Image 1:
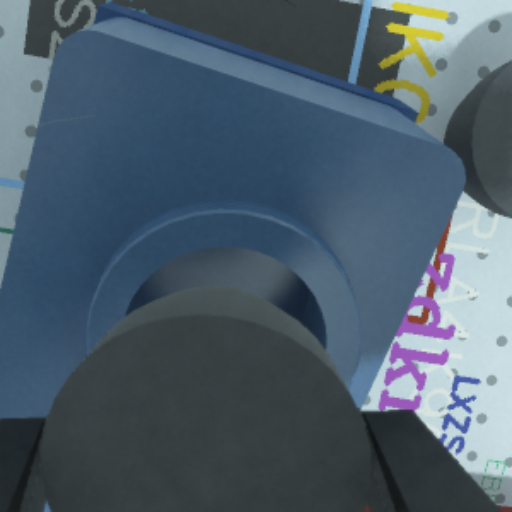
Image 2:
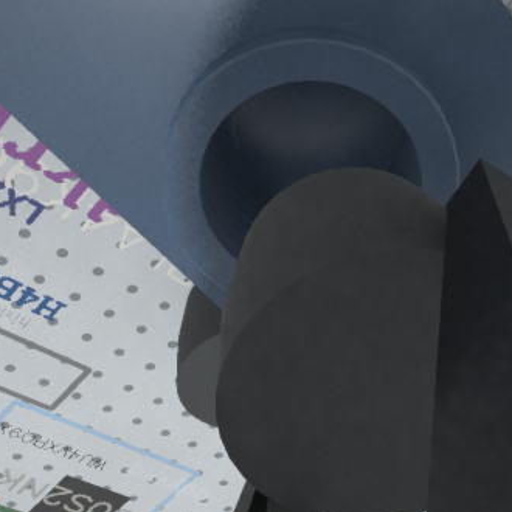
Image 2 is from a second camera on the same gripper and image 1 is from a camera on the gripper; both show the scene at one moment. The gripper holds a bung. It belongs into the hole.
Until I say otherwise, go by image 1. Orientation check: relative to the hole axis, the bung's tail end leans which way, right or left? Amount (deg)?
left, 2 deg

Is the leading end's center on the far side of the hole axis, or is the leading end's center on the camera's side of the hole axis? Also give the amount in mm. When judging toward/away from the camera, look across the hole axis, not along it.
camera's side, 4 mm

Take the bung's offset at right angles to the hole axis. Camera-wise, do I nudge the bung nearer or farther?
farther

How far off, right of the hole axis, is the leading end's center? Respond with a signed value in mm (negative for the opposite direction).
-1

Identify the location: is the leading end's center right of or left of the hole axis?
left

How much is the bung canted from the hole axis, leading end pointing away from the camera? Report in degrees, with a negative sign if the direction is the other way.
6

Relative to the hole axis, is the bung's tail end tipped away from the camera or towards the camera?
towards
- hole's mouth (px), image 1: [223, 346]
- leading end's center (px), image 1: [213, 383]
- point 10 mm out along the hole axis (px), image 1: [223, 375]
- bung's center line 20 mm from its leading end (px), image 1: [205, 452]
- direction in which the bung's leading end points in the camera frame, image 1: [0.09, -0.34, 0.94]
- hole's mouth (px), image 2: [311, 189]
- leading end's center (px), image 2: [346, 265]
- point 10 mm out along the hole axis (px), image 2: [312, 222]
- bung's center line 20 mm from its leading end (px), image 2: [378, 367]
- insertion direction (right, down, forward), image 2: [-0.05, -0.50, 0.86]
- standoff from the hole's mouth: 20 mm
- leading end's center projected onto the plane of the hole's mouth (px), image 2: [339, 194]
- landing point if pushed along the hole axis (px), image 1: [213, 323]

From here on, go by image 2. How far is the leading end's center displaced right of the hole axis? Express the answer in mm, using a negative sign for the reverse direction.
4

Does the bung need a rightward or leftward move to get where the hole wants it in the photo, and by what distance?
Leftward, 4 mm
